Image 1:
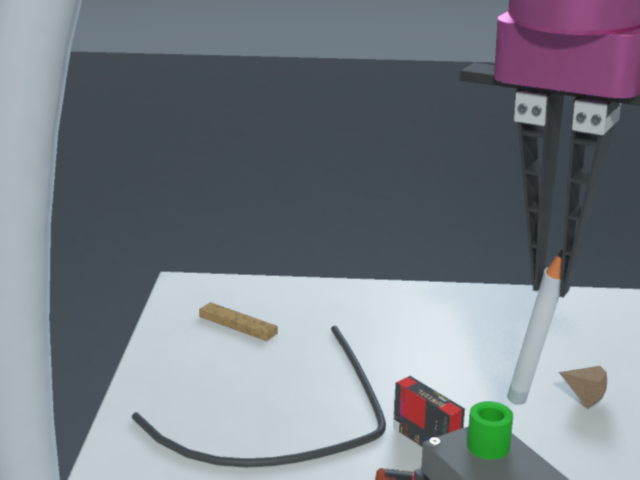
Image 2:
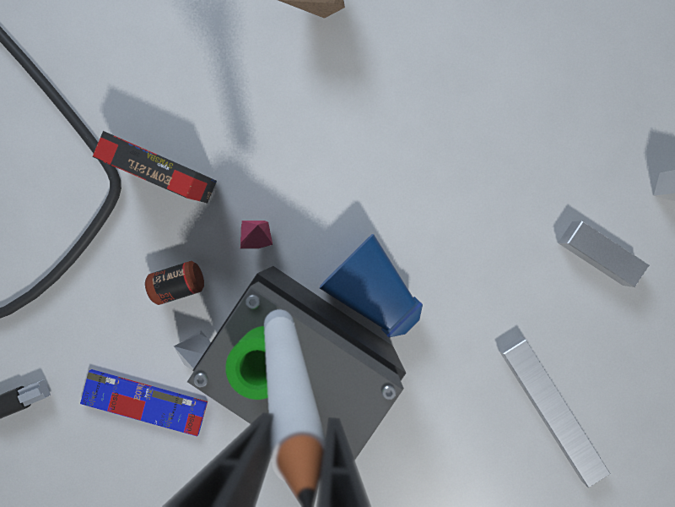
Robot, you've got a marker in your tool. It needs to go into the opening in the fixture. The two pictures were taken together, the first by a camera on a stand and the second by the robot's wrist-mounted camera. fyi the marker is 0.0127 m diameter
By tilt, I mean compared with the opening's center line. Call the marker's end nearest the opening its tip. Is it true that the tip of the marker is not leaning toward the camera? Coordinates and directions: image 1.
Yes
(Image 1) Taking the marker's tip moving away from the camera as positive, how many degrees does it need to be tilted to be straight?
-9°
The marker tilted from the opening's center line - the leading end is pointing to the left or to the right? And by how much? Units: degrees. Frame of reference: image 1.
left, 8°
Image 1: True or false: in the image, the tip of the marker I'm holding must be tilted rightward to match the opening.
True
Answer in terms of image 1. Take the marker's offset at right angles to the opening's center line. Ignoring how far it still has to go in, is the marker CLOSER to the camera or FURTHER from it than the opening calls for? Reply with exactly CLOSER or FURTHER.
FURTHER
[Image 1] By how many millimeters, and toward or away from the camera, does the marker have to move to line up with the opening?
17.2 mm toward the camera.
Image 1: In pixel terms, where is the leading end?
x=516, y=399
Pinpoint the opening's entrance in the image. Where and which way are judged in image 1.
x=491, y=412
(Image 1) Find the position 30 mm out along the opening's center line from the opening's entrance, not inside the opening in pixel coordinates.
x=495, y=372
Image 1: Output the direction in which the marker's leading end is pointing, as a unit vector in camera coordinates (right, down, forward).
[-0.12, 0.81, 0.58]
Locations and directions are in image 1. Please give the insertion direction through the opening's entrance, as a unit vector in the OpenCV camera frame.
[-0.01, 0.90, 0.43]
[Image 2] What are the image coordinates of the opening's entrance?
x=256, y=368
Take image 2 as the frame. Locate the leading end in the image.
x=278, y=323
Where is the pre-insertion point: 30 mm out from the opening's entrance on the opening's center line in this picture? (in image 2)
x=242, y=391
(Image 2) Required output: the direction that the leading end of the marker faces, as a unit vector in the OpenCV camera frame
[-0.17, -0.15, 0.97]
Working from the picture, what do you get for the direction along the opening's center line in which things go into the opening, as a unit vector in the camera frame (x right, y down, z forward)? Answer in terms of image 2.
[0.00, -0.04, 1.00]
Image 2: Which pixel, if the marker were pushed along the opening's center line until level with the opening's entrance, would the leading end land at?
x=279, y=322
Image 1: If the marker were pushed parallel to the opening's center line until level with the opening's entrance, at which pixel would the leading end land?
x=516, y=400
